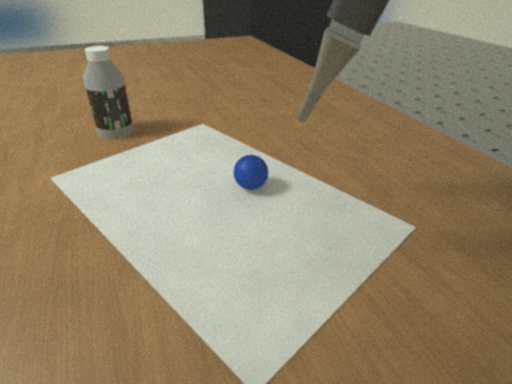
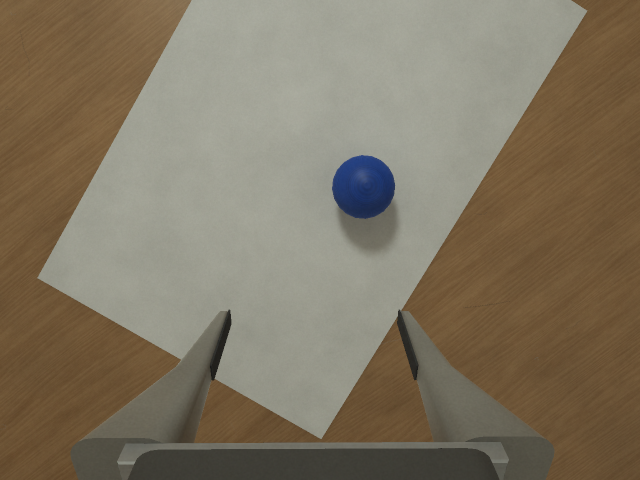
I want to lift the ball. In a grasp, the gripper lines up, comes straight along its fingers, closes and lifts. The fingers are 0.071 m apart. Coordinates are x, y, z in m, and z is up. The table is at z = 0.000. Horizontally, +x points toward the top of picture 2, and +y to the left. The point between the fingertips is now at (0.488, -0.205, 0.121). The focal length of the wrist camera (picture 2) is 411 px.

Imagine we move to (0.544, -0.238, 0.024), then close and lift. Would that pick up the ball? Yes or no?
Yes

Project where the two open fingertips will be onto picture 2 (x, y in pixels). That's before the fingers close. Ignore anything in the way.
(309, 192) and (418, 192)

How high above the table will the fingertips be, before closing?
0.024 m

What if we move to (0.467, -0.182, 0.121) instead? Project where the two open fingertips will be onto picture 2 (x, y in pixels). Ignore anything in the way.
(177, 364) and (343, 364)

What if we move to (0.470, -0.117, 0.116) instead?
(31, 354) and (194, 354)

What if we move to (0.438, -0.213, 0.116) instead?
(251, 424) and (409, 423)

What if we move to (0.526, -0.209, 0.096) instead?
(249, 225) and (396, 226)
